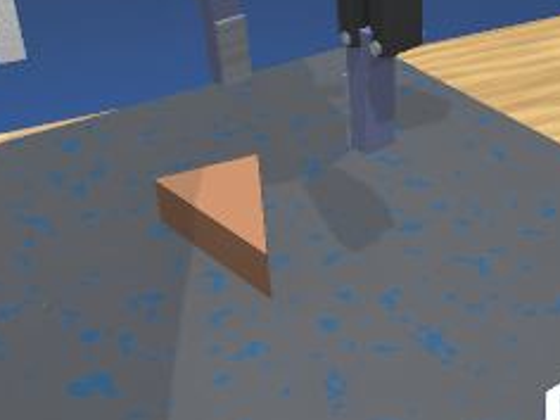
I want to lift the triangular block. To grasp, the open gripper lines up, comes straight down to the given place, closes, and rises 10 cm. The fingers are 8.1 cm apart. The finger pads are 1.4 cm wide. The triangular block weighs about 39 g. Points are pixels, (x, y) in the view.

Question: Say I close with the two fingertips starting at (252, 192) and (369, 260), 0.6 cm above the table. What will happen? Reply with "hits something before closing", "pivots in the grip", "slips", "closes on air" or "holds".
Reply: hits something before closing
